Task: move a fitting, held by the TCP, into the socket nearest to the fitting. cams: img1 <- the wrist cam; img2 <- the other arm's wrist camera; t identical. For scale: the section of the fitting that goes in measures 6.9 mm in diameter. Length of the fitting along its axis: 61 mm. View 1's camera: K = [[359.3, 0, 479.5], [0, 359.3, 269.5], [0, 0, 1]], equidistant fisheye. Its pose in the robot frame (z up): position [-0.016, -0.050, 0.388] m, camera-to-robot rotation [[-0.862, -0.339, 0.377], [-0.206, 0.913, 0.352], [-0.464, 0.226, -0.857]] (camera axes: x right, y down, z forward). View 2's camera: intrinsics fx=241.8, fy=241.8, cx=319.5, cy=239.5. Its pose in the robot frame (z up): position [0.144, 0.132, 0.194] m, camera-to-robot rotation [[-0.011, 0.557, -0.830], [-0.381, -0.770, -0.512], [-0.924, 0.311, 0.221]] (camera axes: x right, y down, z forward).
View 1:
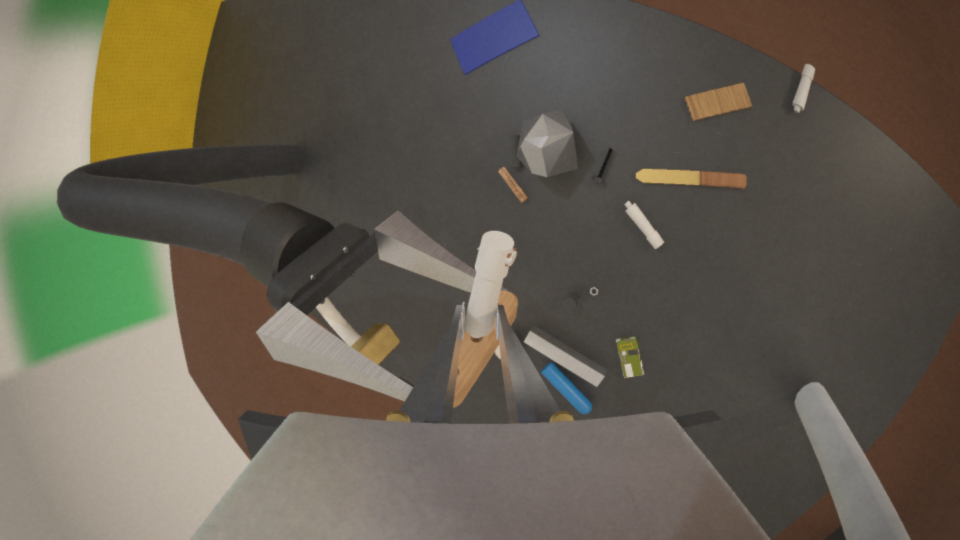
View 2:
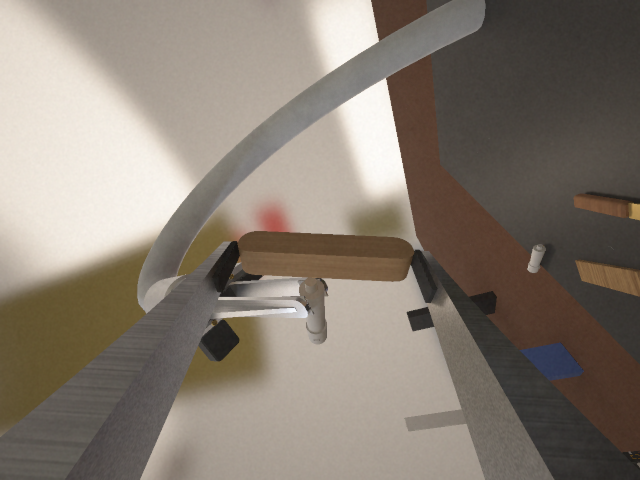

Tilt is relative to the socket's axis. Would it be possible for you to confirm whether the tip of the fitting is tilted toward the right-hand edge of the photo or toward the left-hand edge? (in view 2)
It is tilted toward the left-hand edge.

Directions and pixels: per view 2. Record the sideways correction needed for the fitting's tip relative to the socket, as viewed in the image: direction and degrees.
Right, 5°

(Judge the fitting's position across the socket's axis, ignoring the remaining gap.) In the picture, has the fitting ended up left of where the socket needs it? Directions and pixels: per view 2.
Yes

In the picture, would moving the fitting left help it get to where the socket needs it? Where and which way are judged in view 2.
No

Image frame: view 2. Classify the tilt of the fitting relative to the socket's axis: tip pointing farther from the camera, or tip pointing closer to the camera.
closer

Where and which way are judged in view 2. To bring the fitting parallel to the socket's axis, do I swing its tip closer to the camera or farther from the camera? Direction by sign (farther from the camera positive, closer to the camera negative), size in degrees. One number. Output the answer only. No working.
7

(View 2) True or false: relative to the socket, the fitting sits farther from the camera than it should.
True

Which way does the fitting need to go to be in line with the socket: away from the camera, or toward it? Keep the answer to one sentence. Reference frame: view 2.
It needs to go toward the camera.
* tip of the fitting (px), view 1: (476, 333)
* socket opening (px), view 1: (476, 337)
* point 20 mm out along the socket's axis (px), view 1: (476, 314)
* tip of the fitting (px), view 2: (310, 281)
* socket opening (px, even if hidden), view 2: (321, 268)
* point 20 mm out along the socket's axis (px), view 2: (320, 295)
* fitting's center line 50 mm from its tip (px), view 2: (316, 327)
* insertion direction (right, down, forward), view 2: [0.03, -0.83, -0.56]
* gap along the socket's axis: 12.1 mm
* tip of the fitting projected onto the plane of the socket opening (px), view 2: (310, 264)
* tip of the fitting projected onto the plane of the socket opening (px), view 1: (476, 346)
